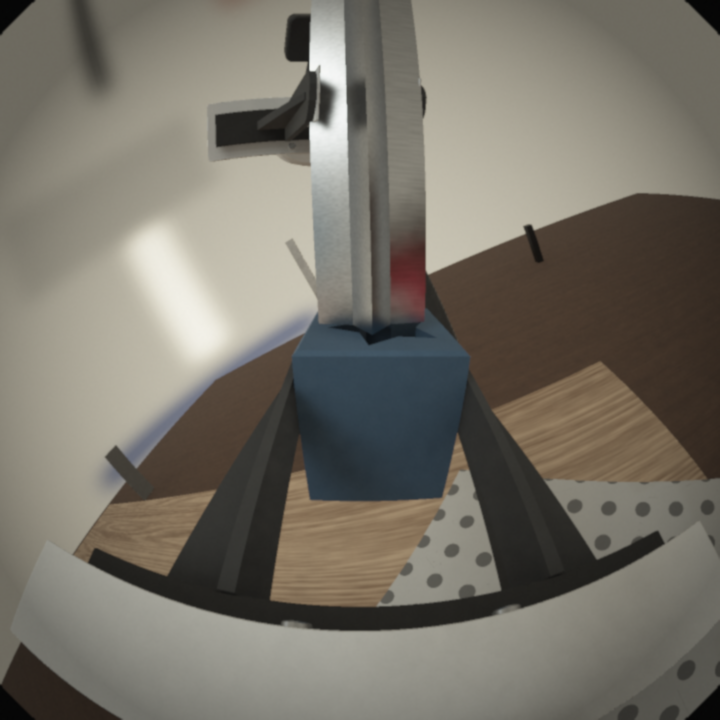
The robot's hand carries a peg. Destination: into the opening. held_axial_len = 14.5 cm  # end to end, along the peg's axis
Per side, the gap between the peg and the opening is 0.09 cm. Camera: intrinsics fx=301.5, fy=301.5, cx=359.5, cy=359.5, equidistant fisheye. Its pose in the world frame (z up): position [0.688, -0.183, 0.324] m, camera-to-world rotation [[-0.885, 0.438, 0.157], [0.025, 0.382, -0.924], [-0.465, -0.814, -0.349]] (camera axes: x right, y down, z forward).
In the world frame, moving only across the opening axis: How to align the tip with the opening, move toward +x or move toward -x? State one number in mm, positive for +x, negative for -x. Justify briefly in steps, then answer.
Move to the right ≈ 5.4 mm, along [-0.88, 0.09, -0.46]
Move further from the camera ≈ -0.8 mm, along [-0.08, -1.00, -0.04]
x: 5.4 × -0.88 + -0.8 × -0.08 = -4.7 mm
Final answer: -4.7
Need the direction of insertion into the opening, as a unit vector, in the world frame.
[0.46, 0.00, -0.89]
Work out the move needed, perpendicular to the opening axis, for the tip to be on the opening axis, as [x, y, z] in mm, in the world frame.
[-4.7, 1.2, -2.5]
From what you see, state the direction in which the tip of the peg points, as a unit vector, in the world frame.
[0.44, -0.02, -0.90]
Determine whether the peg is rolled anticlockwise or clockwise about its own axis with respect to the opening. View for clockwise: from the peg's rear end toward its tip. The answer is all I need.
Anticlockwise
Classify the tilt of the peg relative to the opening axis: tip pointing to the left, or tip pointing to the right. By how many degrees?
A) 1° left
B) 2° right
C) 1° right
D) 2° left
B
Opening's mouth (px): (384, 327)
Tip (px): (371, 317)
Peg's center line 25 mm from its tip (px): (370, 254)
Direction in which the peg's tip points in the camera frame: [0.03, 0.92, 0.40]
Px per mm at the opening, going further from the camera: 0.7
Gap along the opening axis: 3.6 mm
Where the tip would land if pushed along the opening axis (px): (371, 326)
